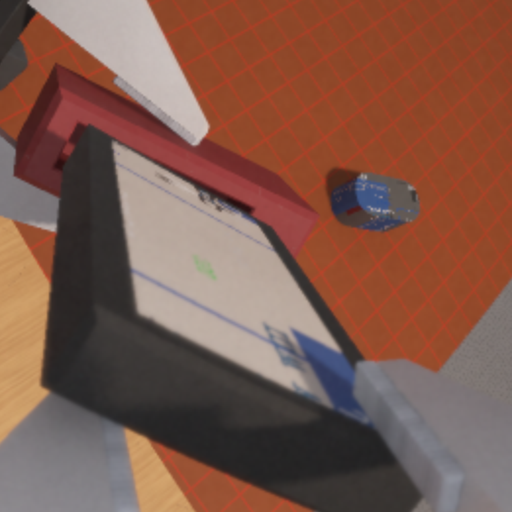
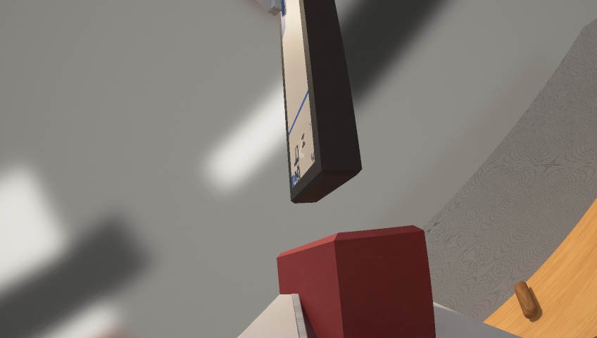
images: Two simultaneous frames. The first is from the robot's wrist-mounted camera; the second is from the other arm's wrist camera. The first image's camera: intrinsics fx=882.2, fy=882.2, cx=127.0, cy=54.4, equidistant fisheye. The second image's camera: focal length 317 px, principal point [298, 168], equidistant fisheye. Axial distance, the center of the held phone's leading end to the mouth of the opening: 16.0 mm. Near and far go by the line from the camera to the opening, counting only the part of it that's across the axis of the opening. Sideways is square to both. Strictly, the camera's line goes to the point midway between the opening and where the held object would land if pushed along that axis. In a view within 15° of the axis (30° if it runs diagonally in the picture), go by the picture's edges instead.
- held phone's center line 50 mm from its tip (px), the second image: [306, 57]
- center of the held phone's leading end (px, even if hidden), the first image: [168, 196]
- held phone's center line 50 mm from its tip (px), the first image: [198, 278]
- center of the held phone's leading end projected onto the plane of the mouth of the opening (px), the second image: [325, 243]
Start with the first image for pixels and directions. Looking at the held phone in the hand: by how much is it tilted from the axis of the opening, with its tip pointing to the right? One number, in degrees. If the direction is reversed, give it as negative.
2.2
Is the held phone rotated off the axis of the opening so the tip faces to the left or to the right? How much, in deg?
right, 2.2°
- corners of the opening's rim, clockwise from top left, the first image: [77, 123], [253, 208], [229, 250], [54, 167]
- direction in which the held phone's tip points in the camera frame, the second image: [0.07, 0.97, -0.25]
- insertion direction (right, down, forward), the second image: [0.09, 0.95, -0.30]
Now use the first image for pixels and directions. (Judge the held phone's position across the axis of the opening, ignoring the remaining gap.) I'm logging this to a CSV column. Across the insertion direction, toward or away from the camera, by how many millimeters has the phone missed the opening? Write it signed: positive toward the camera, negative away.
2.3
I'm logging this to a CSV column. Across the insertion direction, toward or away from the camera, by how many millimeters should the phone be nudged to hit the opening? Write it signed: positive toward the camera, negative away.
-2.3
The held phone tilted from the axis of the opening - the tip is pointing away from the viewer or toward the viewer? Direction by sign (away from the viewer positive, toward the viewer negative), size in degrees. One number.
2.5
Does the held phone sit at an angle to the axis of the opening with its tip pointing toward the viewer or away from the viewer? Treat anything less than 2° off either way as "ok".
away
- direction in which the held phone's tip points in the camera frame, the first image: [-0.05, -0.10, 0.99]
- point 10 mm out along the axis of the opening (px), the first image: [161, 201]
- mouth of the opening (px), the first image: [155, 189]
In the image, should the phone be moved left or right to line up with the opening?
Left
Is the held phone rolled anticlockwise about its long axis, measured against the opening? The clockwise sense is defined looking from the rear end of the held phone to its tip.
no
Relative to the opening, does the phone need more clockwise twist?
No.
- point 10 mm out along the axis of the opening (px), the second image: [329, 210]
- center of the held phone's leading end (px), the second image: [319, 192]
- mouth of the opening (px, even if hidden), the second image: [333, 242]
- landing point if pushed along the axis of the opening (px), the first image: [158, 177]
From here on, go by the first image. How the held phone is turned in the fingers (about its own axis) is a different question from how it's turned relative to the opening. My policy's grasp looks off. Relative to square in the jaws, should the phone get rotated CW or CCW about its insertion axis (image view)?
CCW
